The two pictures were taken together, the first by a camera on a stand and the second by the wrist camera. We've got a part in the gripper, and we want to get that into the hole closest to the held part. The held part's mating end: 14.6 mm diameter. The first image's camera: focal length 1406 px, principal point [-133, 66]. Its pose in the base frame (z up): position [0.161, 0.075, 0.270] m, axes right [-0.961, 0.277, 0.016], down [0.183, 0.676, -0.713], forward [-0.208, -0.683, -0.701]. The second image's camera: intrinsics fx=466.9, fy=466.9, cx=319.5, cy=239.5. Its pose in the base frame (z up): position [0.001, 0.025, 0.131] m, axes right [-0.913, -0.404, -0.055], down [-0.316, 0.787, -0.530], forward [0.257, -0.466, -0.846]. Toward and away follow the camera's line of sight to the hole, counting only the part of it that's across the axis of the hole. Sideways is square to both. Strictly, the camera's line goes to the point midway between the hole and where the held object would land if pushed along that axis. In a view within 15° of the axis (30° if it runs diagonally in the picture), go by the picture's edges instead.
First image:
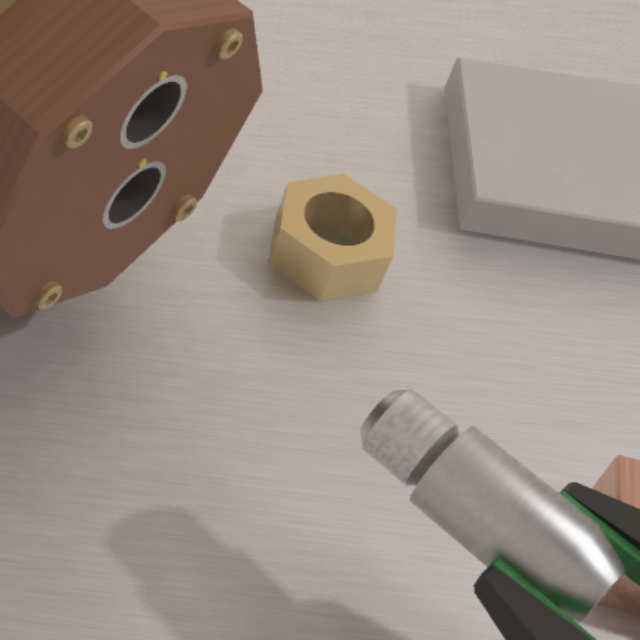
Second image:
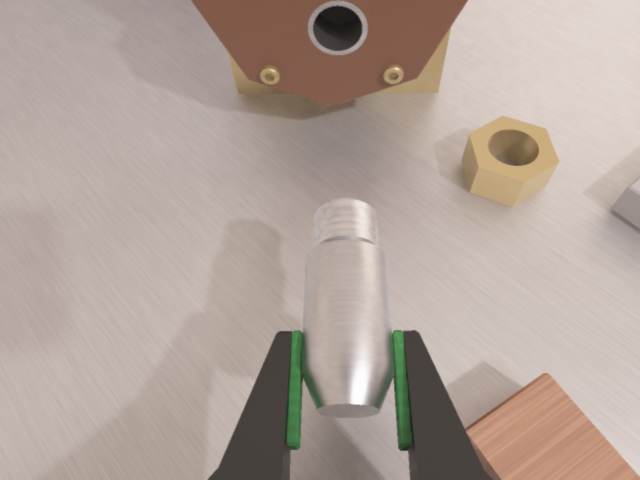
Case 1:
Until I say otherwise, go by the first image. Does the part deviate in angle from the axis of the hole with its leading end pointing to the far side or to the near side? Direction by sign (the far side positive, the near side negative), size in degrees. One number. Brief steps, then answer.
If it were straight, the part would be seen about 79° from end-on
It's seen about 80° from end-on
Its tail end leans 80 - 79 = 1° to the far side, so its leading end points to the near side
So: -1
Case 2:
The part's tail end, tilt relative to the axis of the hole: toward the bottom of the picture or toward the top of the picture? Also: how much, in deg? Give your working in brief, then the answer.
Leading end at [378, 411]
30 mm back along its center line: [520, 527]
If it were straight, that would be at [515, 532]
The difference has a component of 6.7 px toward the top of the picture
At about 5.71 px/mm, that's 6.7 / 5.71 = 1.2 mm
Its tail end leans asin(1.2 / 30) = 2° that way, so its leading end points toward the bottom of the picture
So: 2° up
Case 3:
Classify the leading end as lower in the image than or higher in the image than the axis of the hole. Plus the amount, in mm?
0.2 mm lower
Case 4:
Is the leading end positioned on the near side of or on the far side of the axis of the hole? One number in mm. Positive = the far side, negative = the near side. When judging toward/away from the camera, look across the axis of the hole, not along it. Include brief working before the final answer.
The first image: leading end at [378, 411], hole at [134, 195]
The second image: leading end at [345, 210], hole at [337, 29]
Let g be the gap along the axis, d the offset away from the first image's camera, and s the offset downward in the first image
s ≈ 0.2 mm
In the first image it looks 59.9 mm out along the axis: 0.92 g + 0.39 d = 59.9
In the second image it looks 4.4 mm across the axis (right is positive): 0.65 d - 0.76 s = 4.4
Solving: g = 62.1 mm, d = 7.0 mm
So: +7.0
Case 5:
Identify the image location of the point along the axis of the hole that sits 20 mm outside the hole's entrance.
[204, 257]
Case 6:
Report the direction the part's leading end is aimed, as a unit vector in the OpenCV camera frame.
[-0.63, -0.54, 0.55]
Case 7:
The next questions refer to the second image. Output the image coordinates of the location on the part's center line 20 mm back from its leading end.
[346, 285]
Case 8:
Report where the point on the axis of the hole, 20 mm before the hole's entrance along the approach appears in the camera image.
[335, 73]
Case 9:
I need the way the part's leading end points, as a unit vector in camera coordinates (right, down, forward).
[0.02, -0.84, 0.54]
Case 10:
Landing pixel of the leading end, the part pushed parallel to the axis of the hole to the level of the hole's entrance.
[351, 46]
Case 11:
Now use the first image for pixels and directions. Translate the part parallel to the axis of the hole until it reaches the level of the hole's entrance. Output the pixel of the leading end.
[143, 204]
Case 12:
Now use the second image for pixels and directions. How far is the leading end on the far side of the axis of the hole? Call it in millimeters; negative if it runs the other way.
+5.6
